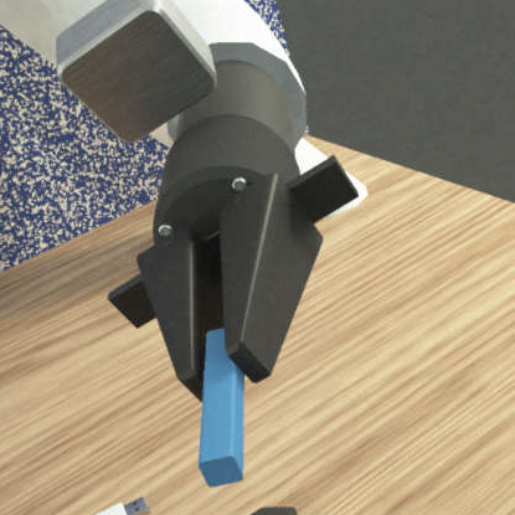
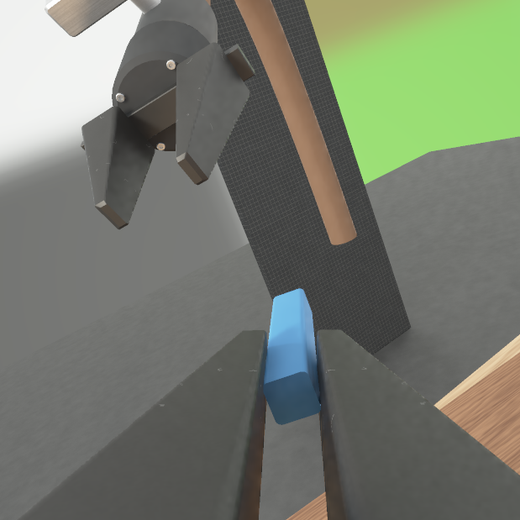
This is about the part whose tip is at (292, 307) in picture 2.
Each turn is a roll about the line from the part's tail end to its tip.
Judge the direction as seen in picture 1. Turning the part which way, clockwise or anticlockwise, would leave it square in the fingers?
Anticlockwise
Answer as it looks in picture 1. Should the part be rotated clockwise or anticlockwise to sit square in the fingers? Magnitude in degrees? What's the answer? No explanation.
Anticlockwise, 20°
